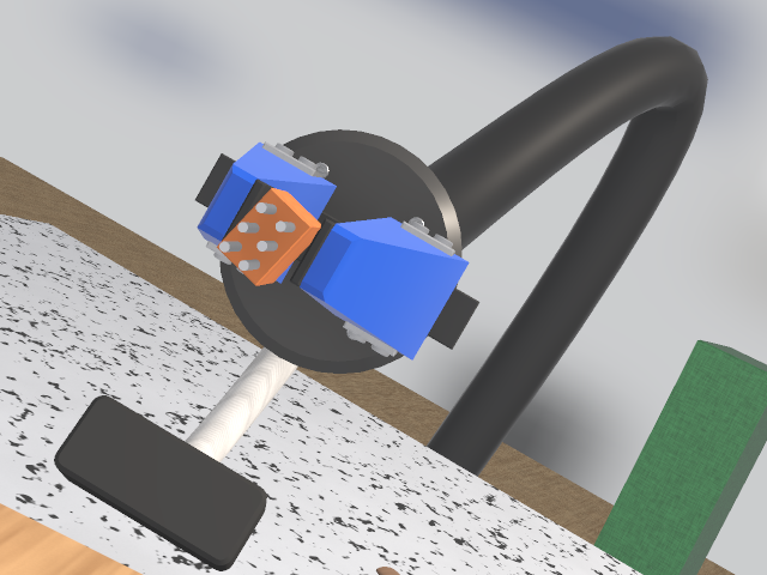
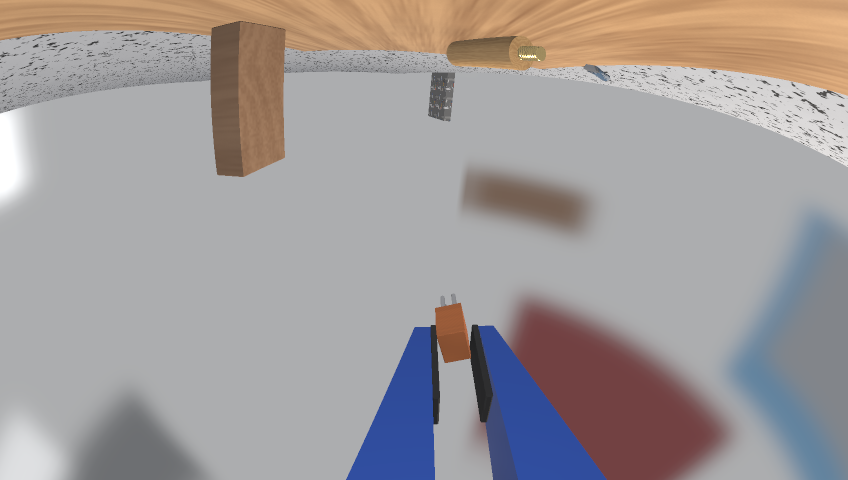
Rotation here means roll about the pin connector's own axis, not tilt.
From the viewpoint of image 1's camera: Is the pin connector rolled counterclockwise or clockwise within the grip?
Clockwise
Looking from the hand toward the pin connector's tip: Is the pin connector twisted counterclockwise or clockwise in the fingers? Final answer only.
Counterclockwise
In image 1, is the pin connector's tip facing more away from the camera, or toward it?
Toward
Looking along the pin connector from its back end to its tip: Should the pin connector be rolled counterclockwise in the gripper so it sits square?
No
